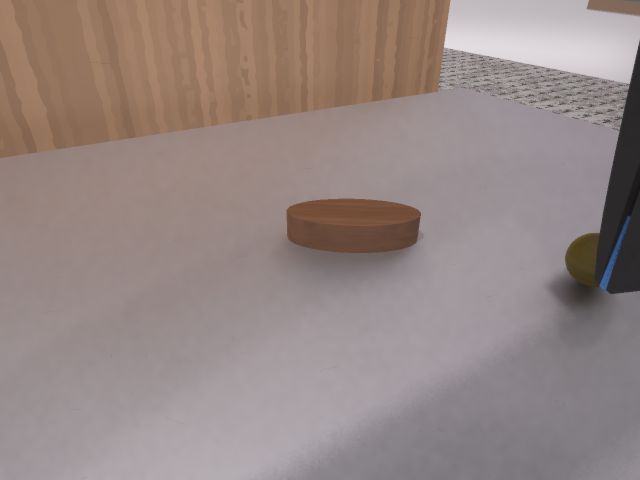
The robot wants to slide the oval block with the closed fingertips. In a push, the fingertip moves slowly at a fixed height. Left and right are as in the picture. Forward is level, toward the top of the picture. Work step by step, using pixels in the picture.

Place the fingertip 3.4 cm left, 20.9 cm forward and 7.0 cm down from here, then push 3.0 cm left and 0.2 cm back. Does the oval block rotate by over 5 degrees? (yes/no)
Center of mass: (352, 224)
Path: (437, 214) to (407, 215)
The line of the push goes through the center of mass.
That leaves almost no lever to turn it.
Answer: no
